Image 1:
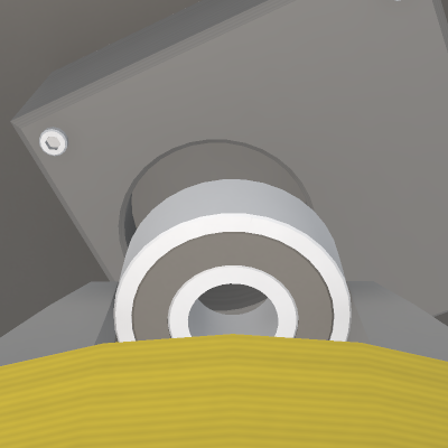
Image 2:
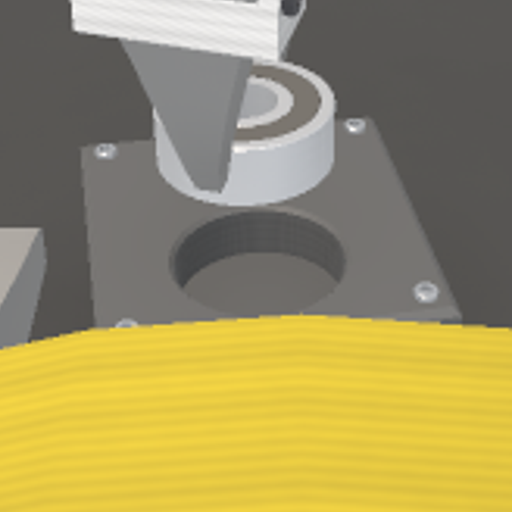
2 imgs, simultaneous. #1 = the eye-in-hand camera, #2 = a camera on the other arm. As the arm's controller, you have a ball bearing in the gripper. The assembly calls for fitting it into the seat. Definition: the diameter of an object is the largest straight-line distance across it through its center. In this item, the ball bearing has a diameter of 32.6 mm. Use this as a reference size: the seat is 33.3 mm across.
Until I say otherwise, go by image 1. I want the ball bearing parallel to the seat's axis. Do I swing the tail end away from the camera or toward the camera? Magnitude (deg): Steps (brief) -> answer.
If it were straight, the ball bearing would be seen about 30° from end-on
It's seen about 30° from end-on
Its tail end leans 30 - 30 = 0°
Answer: 0°
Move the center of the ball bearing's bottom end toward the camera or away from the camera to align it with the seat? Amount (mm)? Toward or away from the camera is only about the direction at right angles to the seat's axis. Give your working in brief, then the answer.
Image 1: leading end at (232, 280), seat at (217, 234)
Image 2: leading end at (246, 155), seat at (259, 257)
Let g be the gap along the axis, d the offset away from image 1's camera, and s the offset to the right in image 1
s ≈ 2.6 mm
In image 1 it looks 6.8 mm out along the axis: 0.44 g + 0.9 d - 0.02 s = 6.8
In image 2 it looks 19.0 mm out along the axis: 0.79 g - 0.19 d + 0.59 s = 19.0
Solving: g = 21.4 mm, d = -2.9 mm
Answer: away, 2.9 mm
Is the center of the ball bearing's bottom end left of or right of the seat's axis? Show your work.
Leading end at (232, 280), seat at (217, 234)
Gap along the axis ≈ 21.4 mm
Pushed straight in, it lands at (232, 219)
Its miss has a component of 14.5 px right
Scale that way ≈ 5.66 px/mm
Offset = 14.5 / 5.66 = 2.6 mm
Answer: right
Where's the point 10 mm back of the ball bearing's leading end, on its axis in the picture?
(233, 316)
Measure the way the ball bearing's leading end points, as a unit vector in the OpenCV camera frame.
[-0.02, -0.50, 0.87]
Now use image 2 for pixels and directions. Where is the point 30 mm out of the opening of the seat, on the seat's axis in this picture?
(256, 124)
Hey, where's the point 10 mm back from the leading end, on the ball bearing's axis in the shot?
(244, 108)
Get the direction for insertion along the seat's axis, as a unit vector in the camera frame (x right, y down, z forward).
[-0.01, 0.80, 0.59]
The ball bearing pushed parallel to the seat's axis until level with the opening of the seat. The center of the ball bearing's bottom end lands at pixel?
(249, 247)
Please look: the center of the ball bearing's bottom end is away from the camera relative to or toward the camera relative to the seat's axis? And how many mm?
away, 3.3 mm
